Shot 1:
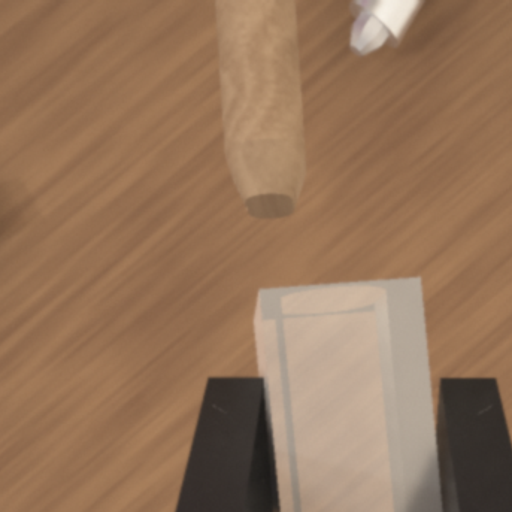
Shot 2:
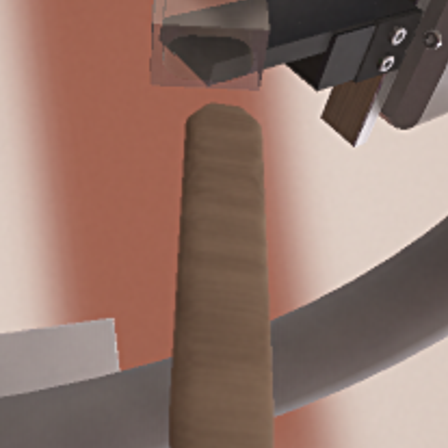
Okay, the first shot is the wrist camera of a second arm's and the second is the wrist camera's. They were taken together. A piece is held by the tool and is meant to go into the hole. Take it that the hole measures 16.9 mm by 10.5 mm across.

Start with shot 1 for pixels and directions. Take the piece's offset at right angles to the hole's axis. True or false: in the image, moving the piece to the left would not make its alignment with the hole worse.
False

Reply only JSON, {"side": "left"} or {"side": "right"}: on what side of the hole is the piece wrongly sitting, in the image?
{"side": "left"}

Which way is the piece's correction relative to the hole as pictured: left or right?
Right

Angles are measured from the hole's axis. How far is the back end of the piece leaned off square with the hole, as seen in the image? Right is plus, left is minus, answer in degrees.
2°

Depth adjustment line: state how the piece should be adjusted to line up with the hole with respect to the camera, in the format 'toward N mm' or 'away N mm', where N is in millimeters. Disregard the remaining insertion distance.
away 3.6 mm

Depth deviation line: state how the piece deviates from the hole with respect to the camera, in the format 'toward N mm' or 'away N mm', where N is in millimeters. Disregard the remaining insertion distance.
toward 3.6 mm

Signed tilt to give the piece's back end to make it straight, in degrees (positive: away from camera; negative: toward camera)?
-2°
